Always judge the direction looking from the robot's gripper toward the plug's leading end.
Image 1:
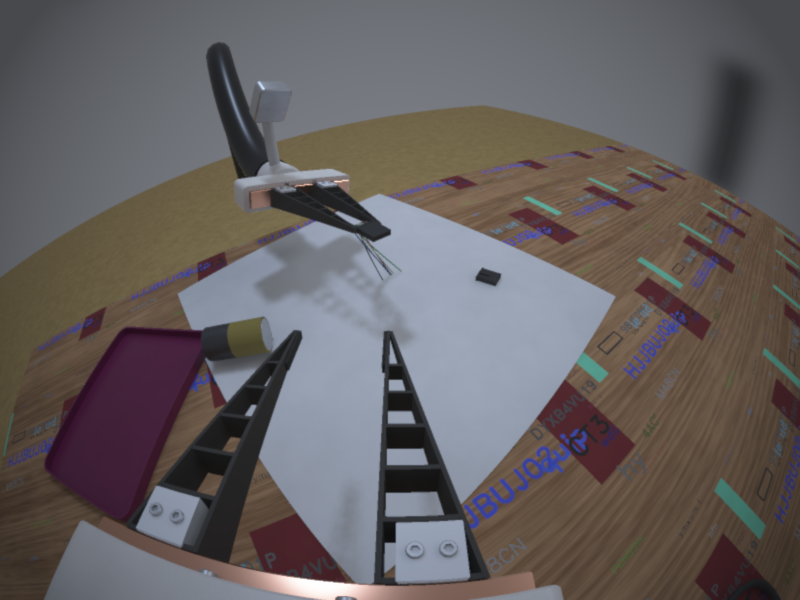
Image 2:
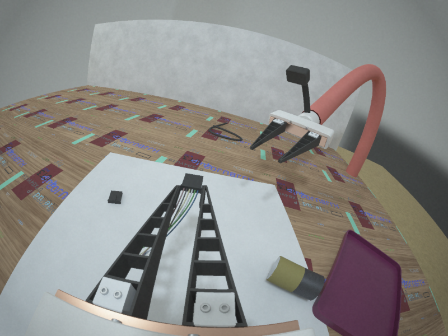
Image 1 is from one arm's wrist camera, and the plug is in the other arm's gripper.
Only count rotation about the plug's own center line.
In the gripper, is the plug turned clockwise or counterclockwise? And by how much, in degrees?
Clockwise, 11 deg
